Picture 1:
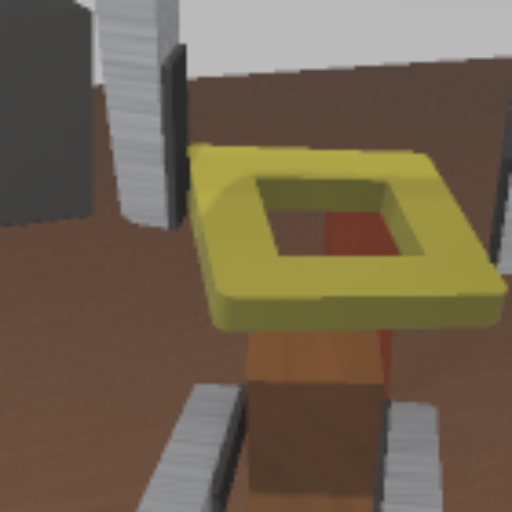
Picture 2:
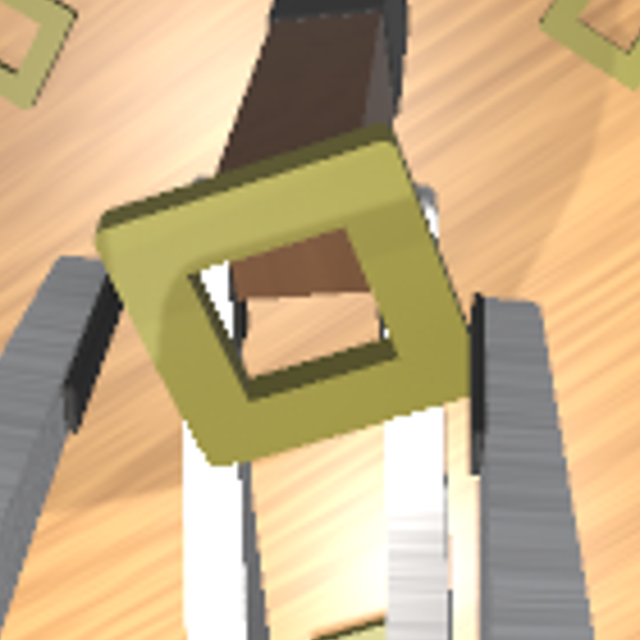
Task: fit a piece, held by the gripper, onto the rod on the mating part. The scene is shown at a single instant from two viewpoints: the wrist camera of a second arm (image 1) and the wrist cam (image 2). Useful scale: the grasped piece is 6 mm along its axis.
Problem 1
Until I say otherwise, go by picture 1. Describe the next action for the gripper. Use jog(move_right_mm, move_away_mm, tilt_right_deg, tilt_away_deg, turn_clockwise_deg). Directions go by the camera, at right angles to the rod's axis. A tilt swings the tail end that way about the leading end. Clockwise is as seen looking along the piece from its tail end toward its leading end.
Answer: jog(-1.9, -0.6, -6, 0, 11)
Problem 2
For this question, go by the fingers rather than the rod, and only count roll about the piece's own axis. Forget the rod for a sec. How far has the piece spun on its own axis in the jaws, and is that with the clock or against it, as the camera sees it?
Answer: 23 degrees against the clock
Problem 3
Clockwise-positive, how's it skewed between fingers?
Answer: -23°
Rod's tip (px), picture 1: [314, 340]
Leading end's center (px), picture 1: [330, 248]
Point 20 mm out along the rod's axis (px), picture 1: [318, 228]
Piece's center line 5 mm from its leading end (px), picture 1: [336, 218]
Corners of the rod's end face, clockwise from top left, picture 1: [250, 300], [375, 304], [384, 383], [246, 380]
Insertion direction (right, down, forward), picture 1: [-0.11, 0.90, 0.41]
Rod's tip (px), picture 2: [295, 236]
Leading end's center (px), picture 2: [295, 294]
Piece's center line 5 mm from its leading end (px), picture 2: [294, 315]
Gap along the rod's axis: 16.3 mm
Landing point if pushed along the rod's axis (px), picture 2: [308, 232]
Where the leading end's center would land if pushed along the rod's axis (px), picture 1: [326, 338]
